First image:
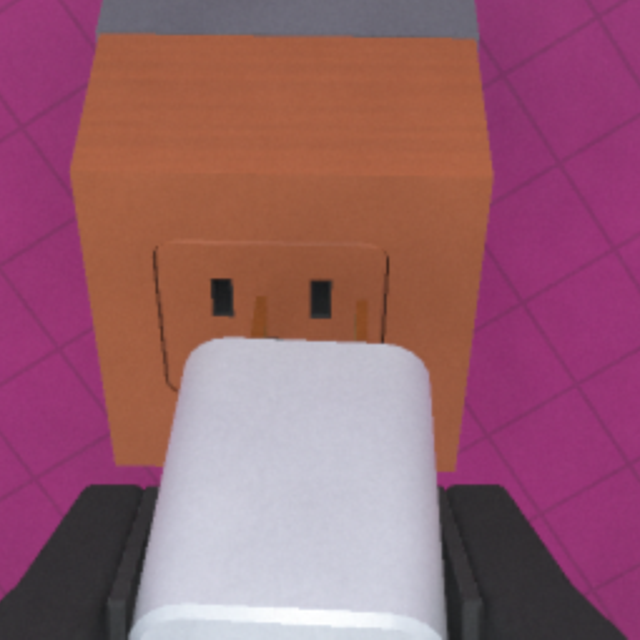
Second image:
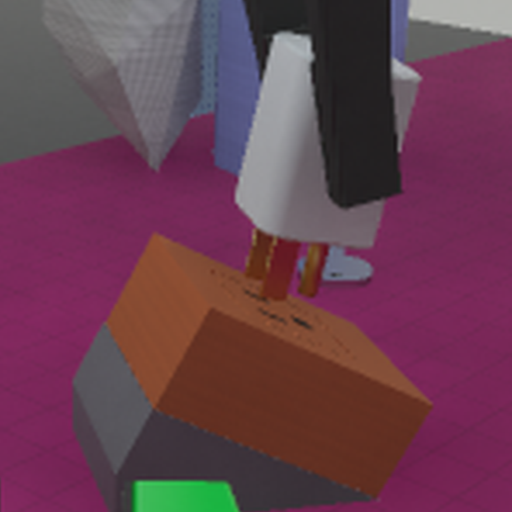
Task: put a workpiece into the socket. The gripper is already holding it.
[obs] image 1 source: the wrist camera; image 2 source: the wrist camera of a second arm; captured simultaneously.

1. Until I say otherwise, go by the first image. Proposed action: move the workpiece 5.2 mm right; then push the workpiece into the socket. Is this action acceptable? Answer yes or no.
No. That move goes the wrong way. Tilt the workpiece's rear end 17° farther from the camera, pivoting on its leading end. Shift the workpiece 5.2 mm left. Then slide it straight in.
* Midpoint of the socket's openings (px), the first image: (272, 323)
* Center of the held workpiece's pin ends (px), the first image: (310, 350)
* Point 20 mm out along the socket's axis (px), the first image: (265, 457)
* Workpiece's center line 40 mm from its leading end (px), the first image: (295, 587)
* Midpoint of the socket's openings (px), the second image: (282, 314)
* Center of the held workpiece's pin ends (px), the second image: (283, 291)
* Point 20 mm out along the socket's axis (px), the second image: (324, 240)
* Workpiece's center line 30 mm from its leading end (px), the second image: (316, 171)
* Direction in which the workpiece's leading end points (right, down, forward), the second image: [-0.22, 0.90, 0.38]
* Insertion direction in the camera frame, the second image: [-0.47, 0.84, 0.26]
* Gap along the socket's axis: 4.1 mm
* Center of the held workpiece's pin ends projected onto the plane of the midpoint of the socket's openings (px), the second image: (275, 306)
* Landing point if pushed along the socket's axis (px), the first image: (311, 325)

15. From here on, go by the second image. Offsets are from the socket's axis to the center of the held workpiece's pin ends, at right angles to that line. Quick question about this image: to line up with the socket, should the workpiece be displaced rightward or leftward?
It should be displaced rightward.

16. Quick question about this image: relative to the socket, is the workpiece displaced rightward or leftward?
It's displaced leftward.
